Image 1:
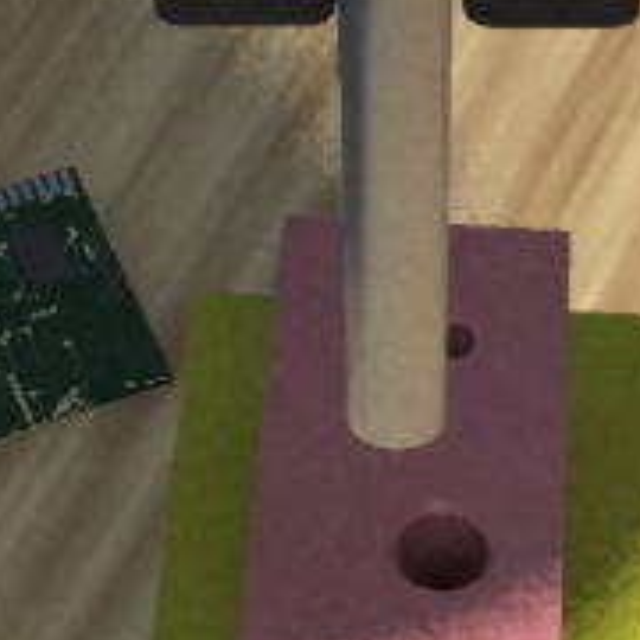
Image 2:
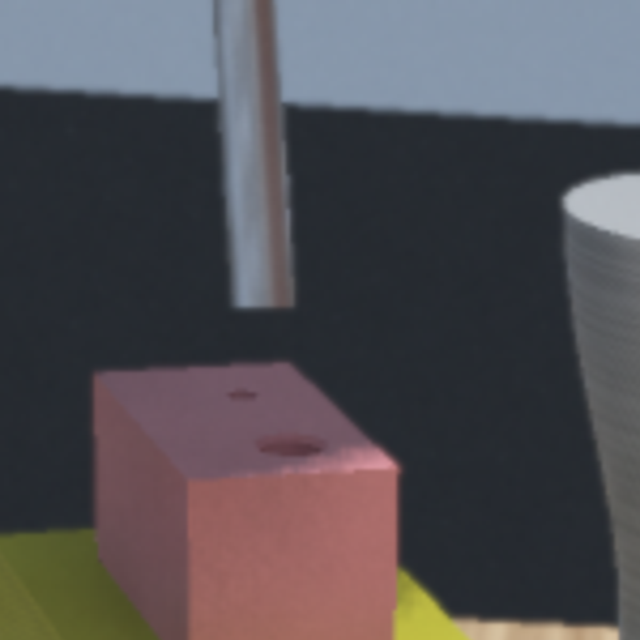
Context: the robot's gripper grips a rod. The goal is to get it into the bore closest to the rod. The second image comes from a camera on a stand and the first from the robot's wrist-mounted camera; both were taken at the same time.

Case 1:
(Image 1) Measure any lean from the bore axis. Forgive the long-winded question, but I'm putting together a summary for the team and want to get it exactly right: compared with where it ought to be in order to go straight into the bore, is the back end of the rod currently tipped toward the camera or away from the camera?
Away
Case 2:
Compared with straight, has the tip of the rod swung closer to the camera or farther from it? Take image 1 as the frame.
closer
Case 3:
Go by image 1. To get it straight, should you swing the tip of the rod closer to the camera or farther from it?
farther
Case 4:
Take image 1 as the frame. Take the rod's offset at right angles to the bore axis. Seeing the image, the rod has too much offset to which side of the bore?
The left
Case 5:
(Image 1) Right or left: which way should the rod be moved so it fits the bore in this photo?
right
